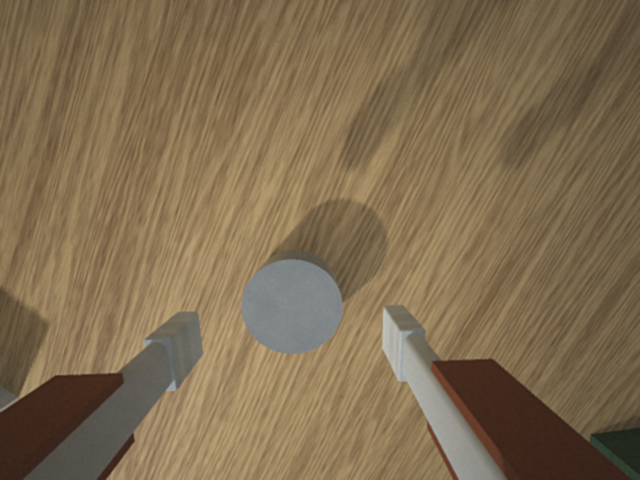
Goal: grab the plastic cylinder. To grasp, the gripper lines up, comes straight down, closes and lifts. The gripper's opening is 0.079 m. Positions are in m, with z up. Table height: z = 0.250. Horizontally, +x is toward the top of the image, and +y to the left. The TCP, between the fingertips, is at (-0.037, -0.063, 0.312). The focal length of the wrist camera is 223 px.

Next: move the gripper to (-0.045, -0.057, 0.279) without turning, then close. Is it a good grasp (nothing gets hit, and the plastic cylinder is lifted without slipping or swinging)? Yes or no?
No
